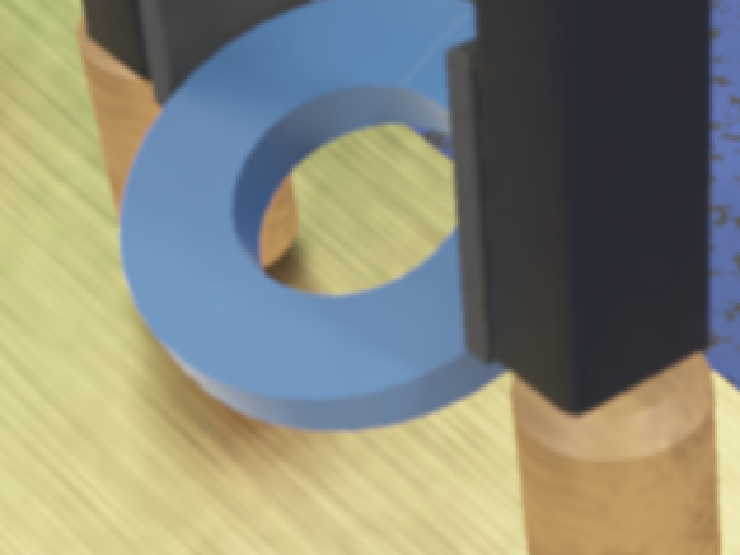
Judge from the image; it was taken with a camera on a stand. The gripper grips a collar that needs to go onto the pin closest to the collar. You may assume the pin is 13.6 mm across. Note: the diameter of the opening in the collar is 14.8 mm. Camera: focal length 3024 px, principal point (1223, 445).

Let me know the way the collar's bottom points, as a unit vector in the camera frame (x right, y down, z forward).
[0.09, 0.44, 0.89]

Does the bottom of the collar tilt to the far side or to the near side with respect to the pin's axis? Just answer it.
far side

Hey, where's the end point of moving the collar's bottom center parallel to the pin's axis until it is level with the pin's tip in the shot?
(404, 412)

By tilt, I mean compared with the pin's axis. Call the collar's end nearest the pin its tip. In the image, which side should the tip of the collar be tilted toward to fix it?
Left

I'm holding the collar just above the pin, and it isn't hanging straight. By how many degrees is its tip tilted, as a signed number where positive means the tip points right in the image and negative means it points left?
14°

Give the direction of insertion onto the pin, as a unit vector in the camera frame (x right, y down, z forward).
[-0.08, 0.71, 0.70]

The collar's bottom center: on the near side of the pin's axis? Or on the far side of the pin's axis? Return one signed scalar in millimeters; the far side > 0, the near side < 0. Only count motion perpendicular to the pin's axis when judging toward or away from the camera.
-2.3

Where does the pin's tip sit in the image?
(611, 368)

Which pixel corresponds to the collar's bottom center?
(377, 226)

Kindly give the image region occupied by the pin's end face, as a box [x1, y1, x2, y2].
[538, 319, 683, 417]
